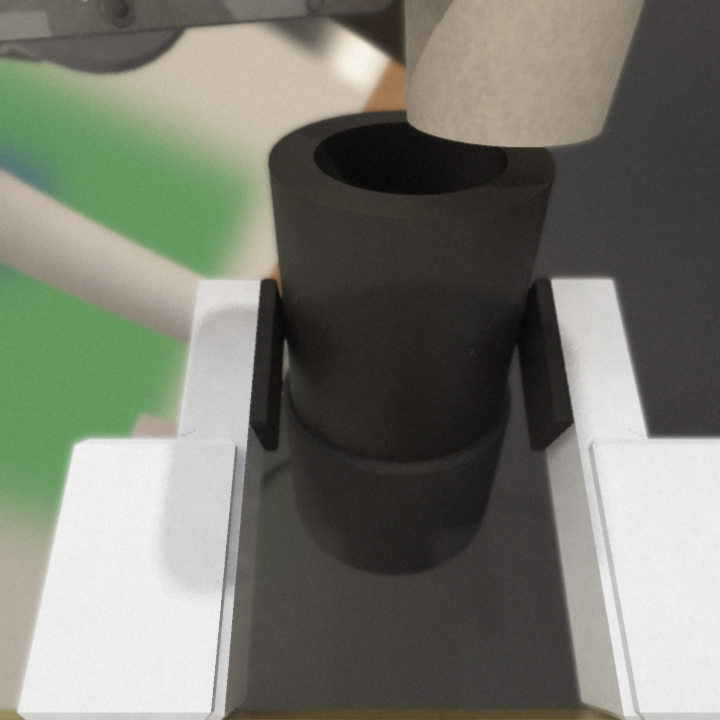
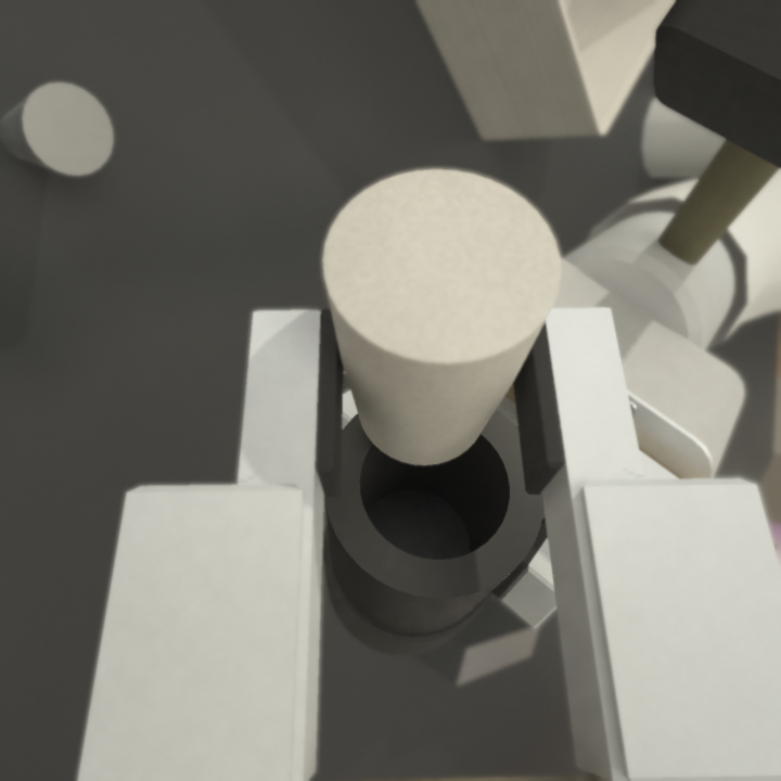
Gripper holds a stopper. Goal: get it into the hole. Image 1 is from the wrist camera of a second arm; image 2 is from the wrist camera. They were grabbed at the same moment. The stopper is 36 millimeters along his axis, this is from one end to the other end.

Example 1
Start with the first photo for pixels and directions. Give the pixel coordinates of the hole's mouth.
(409, 154)

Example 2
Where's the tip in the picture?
(502, 119)

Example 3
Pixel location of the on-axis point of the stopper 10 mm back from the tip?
(518, 8)

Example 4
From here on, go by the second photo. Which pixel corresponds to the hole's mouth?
(435, 483)

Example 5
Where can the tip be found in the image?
(422, 403)

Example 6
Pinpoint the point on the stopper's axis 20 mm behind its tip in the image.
(431, 338)

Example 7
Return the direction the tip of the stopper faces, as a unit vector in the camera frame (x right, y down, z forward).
[0.00, 0.43, 0.90]

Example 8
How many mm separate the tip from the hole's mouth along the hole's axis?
6 mm

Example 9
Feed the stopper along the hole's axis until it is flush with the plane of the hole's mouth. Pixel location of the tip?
(418, 420)

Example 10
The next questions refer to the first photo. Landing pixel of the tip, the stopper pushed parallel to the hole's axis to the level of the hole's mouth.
(493, 176)

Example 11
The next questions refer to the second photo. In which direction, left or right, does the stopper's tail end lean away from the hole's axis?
Left

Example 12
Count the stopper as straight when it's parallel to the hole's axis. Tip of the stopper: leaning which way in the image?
Right

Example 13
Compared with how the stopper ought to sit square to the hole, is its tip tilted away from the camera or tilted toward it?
Away from the camera

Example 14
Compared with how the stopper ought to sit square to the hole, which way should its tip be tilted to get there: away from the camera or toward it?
Toward it

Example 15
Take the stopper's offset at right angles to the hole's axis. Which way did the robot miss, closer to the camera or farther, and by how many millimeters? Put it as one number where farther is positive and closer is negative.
+10 mm

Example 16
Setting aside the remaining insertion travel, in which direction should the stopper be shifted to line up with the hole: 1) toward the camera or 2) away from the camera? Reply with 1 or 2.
1

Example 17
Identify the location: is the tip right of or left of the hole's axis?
Left

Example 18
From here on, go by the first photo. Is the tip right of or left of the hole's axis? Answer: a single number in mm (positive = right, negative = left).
10

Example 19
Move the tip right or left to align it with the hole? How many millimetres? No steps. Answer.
10 mm left
